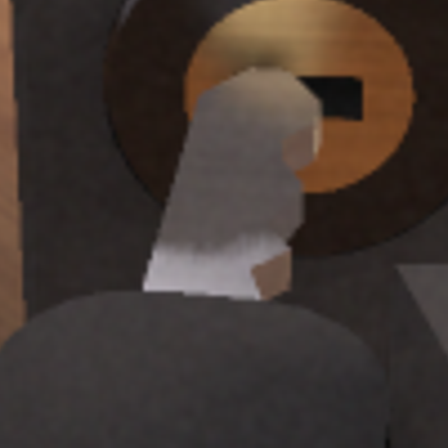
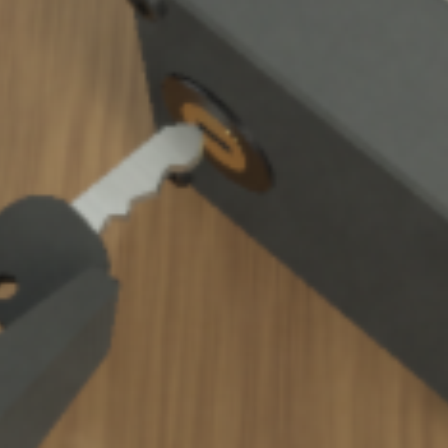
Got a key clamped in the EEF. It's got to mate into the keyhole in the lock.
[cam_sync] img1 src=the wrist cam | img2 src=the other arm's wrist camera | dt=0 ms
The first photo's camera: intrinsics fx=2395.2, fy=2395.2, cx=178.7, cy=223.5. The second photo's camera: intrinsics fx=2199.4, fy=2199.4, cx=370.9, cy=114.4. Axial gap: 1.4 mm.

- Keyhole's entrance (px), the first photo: (298, 96)
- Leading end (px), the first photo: (269, 88)
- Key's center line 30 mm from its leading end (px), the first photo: (181, 441)
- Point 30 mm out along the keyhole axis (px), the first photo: (278, 417)
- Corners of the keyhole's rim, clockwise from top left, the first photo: (235, 72), (363, 77), (361, 120), (235, 115)
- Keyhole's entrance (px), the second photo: (214, 137)
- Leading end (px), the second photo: (198, 132)
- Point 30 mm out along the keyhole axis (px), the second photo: (66, 273)
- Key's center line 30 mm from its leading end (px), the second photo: (39, 262)
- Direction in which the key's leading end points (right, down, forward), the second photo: [0.74, -0.62, 0.27]
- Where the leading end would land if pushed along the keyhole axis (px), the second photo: (205, 126)
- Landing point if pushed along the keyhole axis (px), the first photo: (270, 76)
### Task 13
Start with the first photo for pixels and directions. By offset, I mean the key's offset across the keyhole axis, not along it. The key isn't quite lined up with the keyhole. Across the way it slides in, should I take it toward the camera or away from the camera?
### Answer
away
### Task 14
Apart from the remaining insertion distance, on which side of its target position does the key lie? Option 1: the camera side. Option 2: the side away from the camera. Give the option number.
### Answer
1
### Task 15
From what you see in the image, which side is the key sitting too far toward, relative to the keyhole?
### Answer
The left
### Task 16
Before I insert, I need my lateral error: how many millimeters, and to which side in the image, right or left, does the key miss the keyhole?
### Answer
2 mm, left
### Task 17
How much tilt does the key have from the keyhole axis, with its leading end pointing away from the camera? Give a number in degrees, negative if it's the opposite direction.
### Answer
-4.0
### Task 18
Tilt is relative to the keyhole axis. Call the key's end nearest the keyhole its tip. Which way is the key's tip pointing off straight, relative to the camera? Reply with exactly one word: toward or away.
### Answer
toward
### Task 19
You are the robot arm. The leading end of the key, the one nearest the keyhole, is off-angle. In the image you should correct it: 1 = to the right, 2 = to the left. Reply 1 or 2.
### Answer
2
